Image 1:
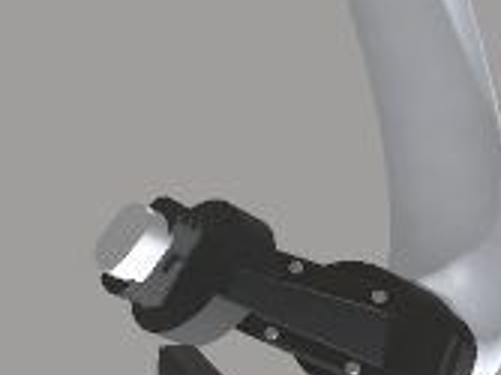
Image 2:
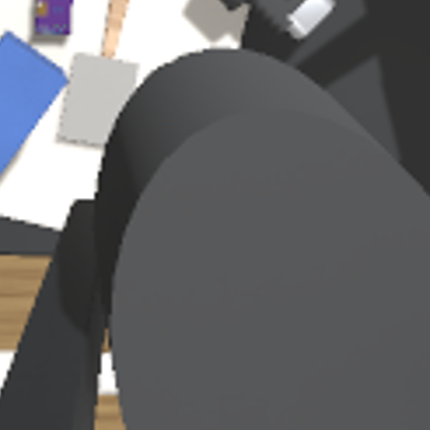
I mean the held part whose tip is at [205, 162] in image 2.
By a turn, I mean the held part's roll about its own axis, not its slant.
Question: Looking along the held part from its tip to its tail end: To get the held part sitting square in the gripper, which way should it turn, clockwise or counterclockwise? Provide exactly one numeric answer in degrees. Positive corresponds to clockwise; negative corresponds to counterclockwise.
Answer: -19

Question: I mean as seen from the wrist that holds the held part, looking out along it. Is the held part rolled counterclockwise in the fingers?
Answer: Yes
